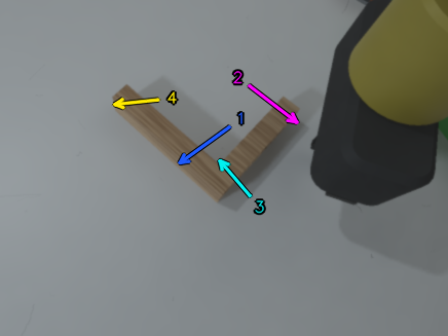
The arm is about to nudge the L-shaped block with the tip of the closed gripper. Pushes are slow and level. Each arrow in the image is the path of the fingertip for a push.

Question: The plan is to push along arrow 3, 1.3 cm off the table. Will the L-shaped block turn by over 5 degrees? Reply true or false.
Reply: false
